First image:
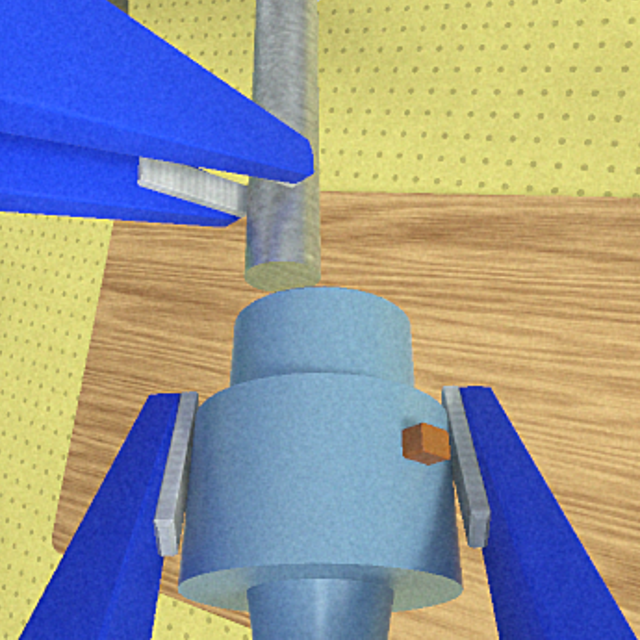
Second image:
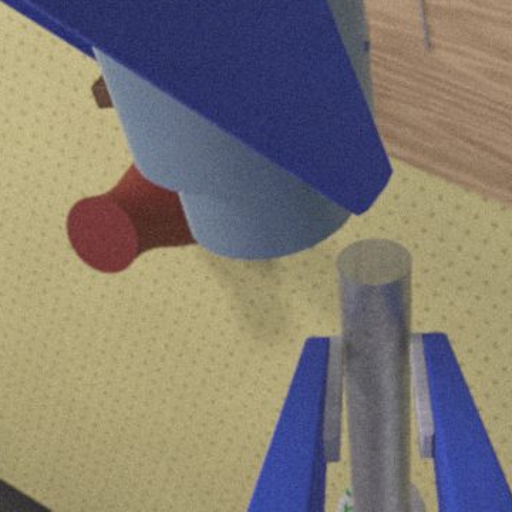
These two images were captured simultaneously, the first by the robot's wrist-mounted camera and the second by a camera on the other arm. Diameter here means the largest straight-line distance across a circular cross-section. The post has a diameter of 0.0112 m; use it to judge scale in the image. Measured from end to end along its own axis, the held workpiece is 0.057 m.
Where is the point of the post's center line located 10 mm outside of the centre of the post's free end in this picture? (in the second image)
x=372, y=202

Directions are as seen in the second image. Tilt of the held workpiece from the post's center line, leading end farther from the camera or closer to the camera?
Farther

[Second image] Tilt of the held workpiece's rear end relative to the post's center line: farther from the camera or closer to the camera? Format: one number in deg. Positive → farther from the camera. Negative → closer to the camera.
-4

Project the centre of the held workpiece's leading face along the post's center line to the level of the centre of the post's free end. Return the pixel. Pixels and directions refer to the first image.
x=321, y=239

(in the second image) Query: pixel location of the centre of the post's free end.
x=374, y=260

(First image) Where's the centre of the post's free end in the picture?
x=282, y=277

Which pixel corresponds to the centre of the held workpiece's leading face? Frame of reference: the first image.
x=322, y=328

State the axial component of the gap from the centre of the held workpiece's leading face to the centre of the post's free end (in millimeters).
12.4

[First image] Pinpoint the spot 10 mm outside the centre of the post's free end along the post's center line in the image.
x=281, y=343

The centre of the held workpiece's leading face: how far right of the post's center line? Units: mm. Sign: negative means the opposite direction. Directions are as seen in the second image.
-13.1

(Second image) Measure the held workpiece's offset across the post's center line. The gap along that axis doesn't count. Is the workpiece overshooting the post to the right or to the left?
left

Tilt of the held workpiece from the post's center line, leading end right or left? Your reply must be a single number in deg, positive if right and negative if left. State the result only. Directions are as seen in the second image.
4

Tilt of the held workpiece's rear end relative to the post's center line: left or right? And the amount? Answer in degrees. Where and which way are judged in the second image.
4° left

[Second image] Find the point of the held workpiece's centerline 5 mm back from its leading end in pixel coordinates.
x=267, y=173

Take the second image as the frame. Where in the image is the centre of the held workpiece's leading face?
x=275, y=205

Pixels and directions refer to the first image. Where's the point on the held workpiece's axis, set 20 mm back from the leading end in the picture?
x=321, y=495

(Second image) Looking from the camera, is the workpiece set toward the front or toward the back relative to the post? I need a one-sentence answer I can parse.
It is set toward the front.

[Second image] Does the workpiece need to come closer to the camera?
No.

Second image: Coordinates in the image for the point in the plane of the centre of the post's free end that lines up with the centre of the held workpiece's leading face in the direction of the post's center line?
x=283, y=279
